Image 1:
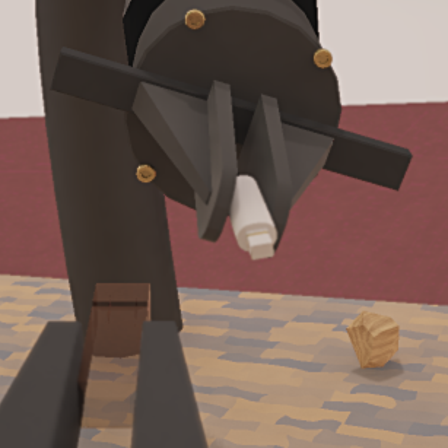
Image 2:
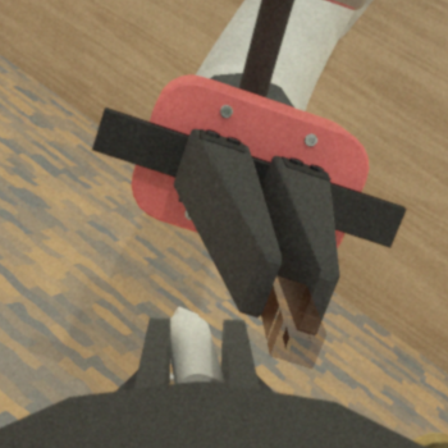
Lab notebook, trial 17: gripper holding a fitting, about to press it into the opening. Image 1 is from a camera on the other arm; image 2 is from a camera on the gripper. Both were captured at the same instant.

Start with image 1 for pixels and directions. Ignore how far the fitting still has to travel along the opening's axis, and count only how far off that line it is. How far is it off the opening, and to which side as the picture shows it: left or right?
24.4 mm to the right

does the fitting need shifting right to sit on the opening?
no

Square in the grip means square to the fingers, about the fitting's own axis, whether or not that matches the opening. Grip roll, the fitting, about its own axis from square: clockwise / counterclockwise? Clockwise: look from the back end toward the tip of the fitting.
Clockwise

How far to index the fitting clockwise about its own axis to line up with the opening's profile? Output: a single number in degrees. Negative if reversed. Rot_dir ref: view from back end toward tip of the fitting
-7.7

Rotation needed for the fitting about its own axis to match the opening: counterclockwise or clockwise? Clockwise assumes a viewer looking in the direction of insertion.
Counterclockwise

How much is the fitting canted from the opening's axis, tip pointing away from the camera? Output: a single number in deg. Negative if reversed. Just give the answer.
0.8

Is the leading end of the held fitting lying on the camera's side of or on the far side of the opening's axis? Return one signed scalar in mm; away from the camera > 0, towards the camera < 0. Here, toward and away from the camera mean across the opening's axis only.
-3.3

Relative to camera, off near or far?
Near

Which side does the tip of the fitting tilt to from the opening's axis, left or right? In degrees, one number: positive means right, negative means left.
6.1

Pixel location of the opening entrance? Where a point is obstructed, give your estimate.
(123, 302)

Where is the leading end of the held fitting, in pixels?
(262, 251)

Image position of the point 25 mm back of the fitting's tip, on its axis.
(240, 192)

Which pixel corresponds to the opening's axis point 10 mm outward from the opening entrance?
(127, 273)

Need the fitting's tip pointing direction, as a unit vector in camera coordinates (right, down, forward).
[0.11, 0.33, -0.94]

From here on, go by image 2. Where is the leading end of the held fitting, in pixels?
(184, 317)

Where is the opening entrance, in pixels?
(298, 346)

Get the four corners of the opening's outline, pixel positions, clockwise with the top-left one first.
(290, 334), (312, 341), (306, 357), (284, 350)

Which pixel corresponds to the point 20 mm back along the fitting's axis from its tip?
(197, 371)

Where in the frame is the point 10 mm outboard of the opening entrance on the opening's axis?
(305, 369)

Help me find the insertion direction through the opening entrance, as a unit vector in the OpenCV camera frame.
[-0.01, -0.25, 0.97]

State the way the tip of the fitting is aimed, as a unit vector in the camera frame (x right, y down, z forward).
[-0.11, -0.27, 0.96]

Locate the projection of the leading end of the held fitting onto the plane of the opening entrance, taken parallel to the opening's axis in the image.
(185, 293)

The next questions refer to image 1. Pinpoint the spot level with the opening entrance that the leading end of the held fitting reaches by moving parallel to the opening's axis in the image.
(267, 284)

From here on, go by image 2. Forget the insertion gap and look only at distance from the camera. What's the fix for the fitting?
Move it away from the camera.
